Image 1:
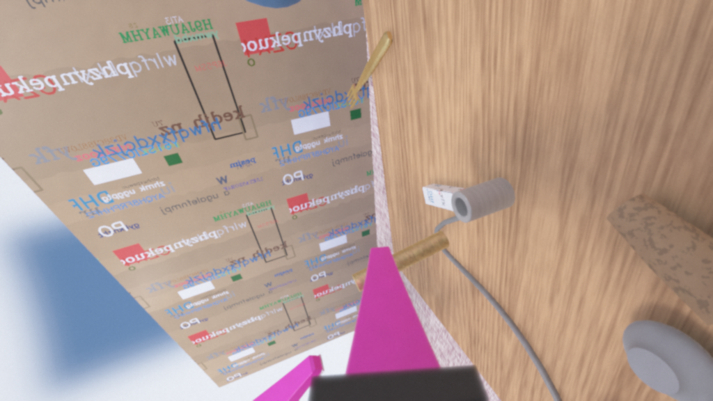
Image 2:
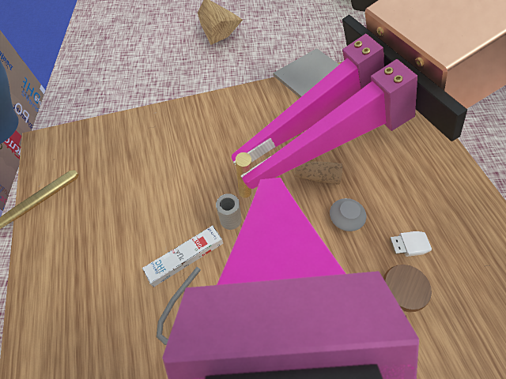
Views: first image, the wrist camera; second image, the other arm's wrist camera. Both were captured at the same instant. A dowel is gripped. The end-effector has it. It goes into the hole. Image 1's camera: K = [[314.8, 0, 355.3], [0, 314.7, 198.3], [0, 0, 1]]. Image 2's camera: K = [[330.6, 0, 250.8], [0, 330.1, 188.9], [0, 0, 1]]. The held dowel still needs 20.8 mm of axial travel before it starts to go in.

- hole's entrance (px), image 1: (460, 207)
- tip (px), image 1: (444, 238)
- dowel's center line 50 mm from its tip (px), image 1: (361, 280)
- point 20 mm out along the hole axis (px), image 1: (430, 217)
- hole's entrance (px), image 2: (227, 203)
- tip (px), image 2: (245, 191)
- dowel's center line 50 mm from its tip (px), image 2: (243, 161)
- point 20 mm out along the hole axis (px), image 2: (225, 191)
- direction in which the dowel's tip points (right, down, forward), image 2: [0.00, 0.37, 0.93]
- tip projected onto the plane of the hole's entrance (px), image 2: (246, 204)
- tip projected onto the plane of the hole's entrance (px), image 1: (476, 226)
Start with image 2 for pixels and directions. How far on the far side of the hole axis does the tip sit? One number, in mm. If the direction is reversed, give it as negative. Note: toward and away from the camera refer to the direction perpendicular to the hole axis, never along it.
-3.6
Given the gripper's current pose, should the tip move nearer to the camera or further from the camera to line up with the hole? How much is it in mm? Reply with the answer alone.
further, 3.6 mm
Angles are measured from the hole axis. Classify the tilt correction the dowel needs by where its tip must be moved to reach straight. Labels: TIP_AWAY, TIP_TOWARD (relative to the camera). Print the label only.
TIP_TOWARD
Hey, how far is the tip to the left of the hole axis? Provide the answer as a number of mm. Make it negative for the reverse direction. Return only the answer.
-14.8
